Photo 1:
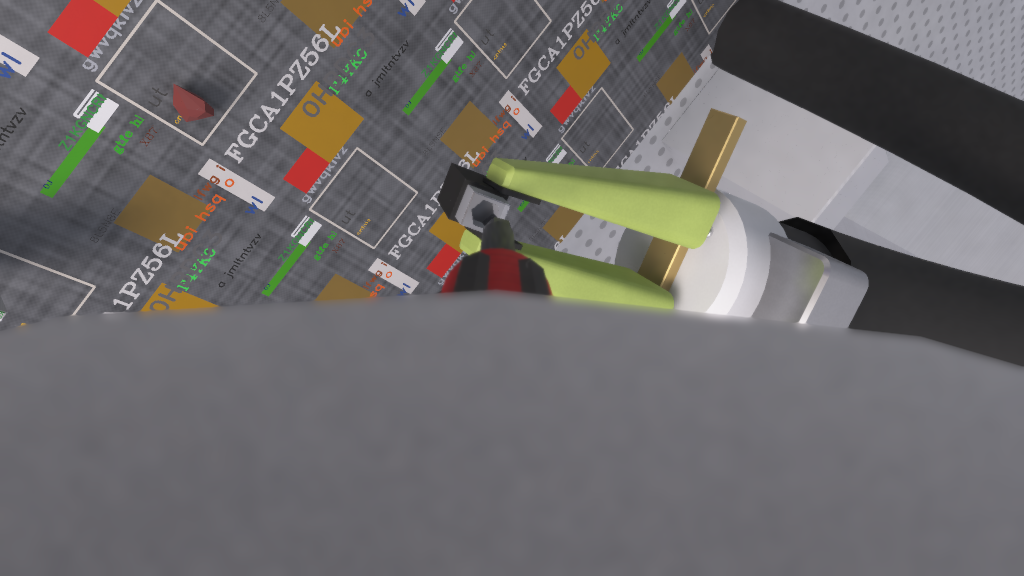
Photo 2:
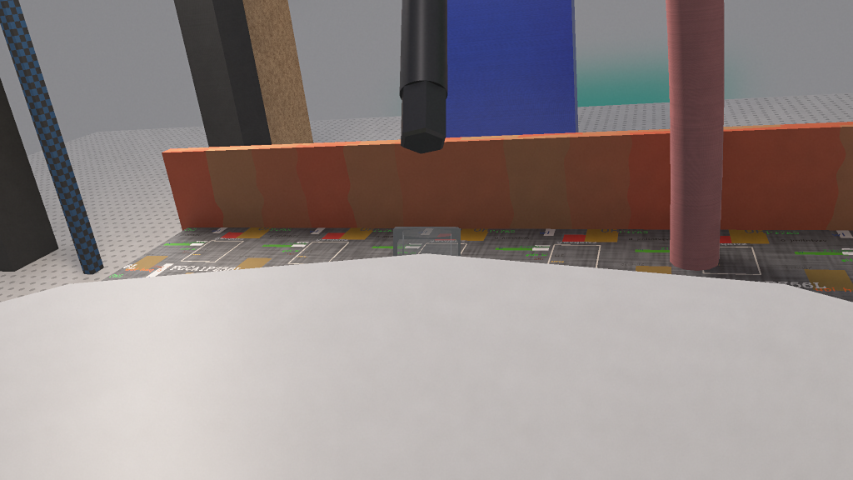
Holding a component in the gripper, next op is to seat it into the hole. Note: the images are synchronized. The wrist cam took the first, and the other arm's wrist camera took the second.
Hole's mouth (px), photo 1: (485, 215)
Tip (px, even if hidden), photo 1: (498, 231)
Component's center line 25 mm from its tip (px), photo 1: (497, 246)
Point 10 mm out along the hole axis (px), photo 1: (491, 222)
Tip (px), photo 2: (423, 143)
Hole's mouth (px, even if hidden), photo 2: (427, 233)
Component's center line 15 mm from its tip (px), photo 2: (423, 71)
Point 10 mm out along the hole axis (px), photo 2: (427, 176)
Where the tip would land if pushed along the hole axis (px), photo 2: (422, 231)
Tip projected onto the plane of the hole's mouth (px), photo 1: (488, 218)

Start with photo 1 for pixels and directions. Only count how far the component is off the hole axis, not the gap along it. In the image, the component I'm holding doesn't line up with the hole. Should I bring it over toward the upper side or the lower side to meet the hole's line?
upper

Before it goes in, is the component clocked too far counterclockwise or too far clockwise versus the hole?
counterclockwise

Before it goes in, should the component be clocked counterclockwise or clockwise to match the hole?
clockwise

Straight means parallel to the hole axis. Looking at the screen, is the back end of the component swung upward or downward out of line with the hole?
upward

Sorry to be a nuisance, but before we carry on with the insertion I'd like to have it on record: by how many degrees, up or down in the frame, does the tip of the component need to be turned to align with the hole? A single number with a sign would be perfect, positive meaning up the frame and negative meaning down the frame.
+5°

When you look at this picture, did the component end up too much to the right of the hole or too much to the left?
right

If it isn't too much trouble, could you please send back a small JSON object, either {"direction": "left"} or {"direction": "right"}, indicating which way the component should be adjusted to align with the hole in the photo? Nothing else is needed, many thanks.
{"direction": "left"}

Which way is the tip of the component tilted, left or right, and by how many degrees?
Right, 11 degrees
